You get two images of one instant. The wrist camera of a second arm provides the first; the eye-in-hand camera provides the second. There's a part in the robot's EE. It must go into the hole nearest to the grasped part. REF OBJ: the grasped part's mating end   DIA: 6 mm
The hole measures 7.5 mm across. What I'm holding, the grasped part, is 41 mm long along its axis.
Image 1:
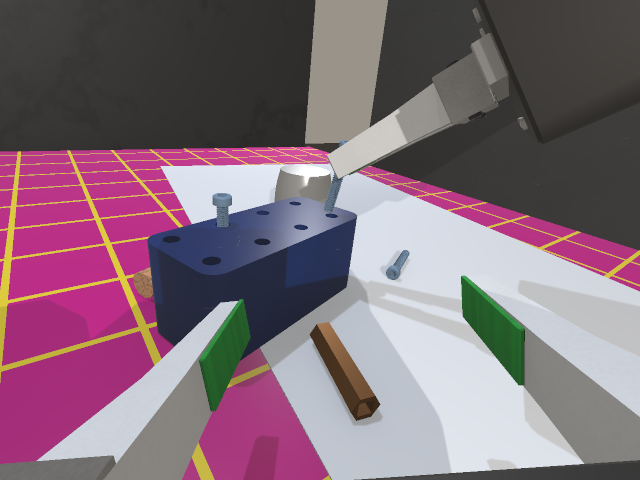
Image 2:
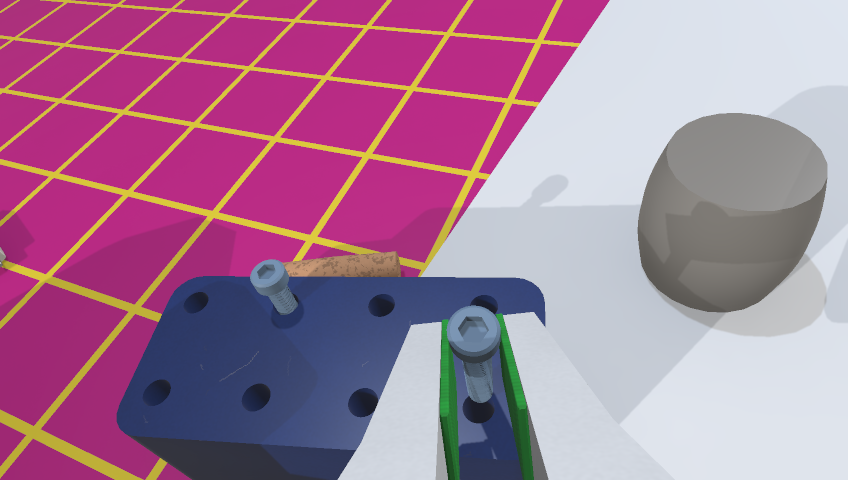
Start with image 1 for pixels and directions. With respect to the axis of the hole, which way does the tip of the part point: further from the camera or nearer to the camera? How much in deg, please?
3.2 deg further

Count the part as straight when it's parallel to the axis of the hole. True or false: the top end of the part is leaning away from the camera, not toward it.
False

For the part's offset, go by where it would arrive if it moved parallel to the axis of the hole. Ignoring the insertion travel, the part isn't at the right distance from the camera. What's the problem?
It's too far from the camera.

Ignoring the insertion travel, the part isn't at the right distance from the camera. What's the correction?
Bring it closer to the camera.

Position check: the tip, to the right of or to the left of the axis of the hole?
left

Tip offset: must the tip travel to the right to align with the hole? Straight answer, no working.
yes

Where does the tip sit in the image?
(328, 210)

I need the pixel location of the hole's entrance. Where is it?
(331, 215)

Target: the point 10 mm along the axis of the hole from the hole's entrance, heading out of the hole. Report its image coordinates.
(333, 199)

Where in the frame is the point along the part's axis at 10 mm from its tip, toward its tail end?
(332, 194)

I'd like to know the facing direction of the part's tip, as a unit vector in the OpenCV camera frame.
[-0.26, 0.85, 0.45]

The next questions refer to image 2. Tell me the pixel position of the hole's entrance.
(478, 407)

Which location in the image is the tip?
(480, 390)

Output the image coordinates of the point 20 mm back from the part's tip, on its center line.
(477, 365)

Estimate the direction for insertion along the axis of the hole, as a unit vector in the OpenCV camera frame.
[0.15, 0.64, 0.76]

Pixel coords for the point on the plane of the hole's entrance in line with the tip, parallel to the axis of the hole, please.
(481, 395)

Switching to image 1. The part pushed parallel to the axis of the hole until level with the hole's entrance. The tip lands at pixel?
(327, 214)
